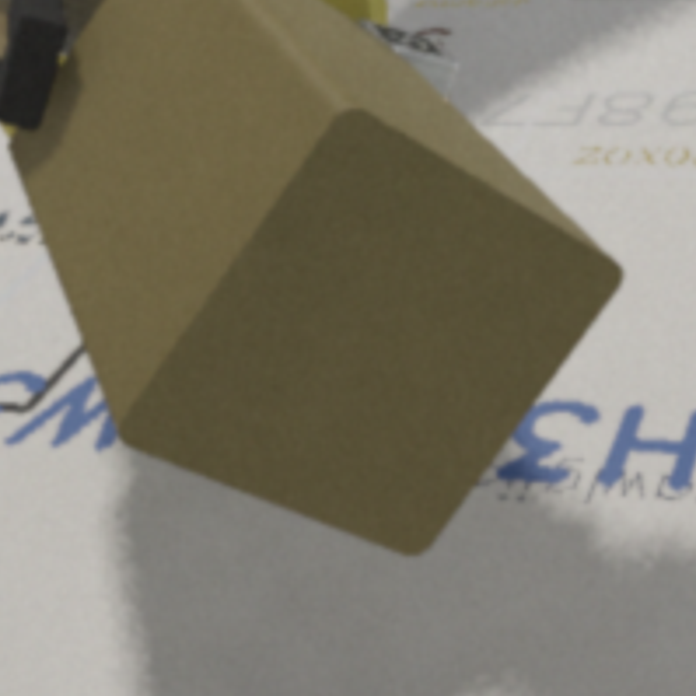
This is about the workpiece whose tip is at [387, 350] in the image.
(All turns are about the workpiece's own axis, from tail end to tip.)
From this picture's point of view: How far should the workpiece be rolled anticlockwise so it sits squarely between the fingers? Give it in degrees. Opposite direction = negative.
18

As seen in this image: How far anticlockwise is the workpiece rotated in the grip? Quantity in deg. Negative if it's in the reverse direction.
-18

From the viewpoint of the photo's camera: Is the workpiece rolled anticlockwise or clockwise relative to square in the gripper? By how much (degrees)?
18° clockwise
